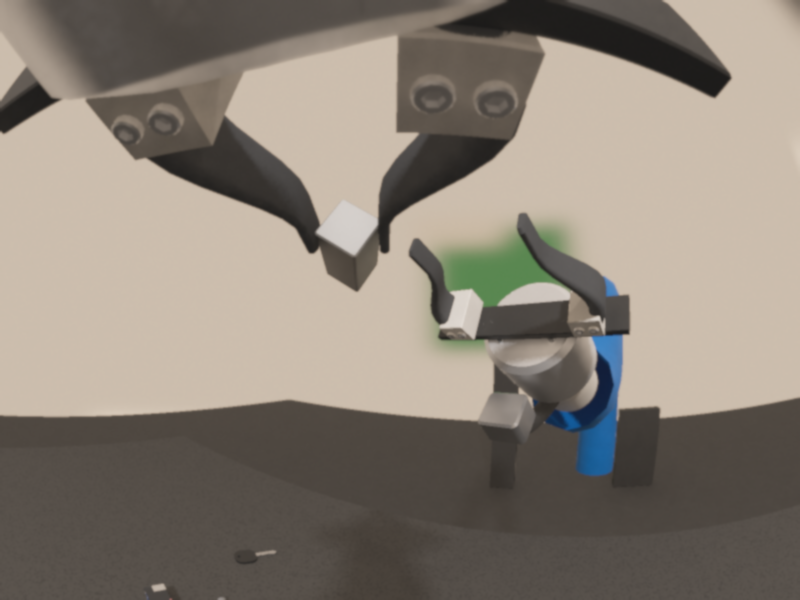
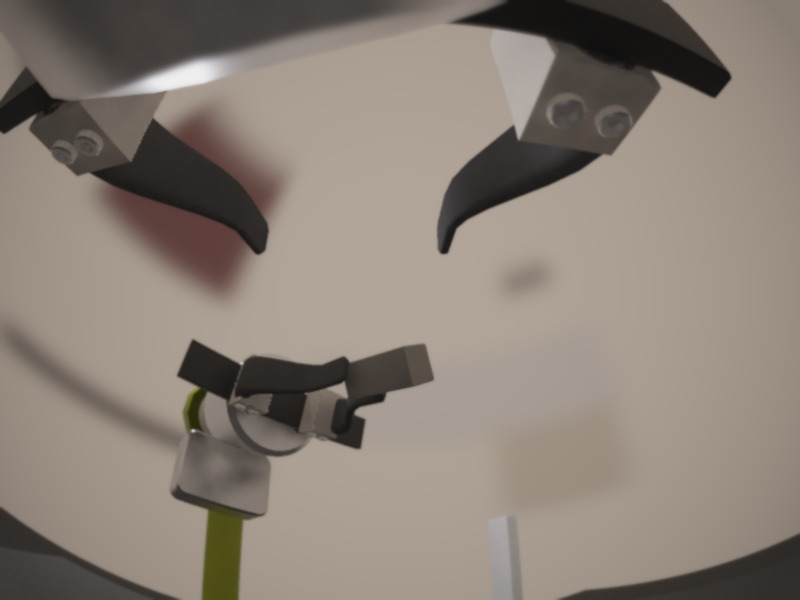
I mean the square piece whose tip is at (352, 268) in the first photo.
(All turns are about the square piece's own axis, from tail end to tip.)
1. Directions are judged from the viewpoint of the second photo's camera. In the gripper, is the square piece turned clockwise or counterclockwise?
counterclockwise

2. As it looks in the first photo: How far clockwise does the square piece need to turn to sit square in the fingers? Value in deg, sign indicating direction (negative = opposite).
-31.1

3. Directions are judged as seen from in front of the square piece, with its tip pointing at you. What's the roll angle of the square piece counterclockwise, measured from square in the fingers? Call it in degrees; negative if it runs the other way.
31.1

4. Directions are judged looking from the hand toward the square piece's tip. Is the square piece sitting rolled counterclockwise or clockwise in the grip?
clockwise

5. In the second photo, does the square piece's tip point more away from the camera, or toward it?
toward
